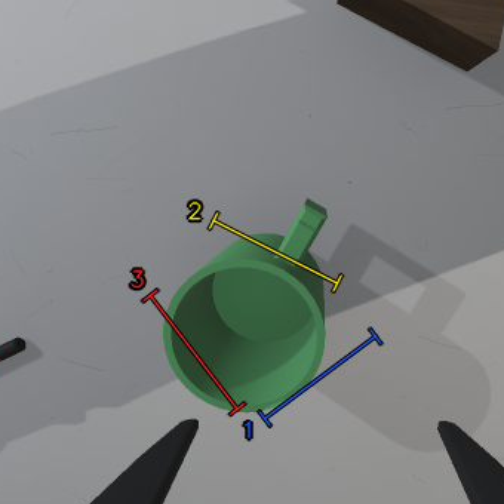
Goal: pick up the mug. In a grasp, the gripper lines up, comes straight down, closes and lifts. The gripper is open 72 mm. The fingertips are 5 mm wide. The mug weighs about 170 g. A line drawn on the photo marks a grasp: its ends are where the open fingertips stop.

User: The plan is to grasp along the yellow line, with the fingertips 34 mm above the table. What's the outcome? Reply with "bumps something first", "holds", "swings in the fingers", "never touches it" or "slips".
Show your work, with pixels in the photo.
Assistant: Open fingertips: (213, 220) and (337, 283)
Way in: clear.
The fingers overlap it by 41 mm from their tips.
Width at the pads: 28 mm
Once gripped, the pads press on it head-on.
Weight: about 170 g
Center of mass: (264, 297), 25 mm horizontally from the middle of where it's gripped
The pads can hold that.
Answer: holds
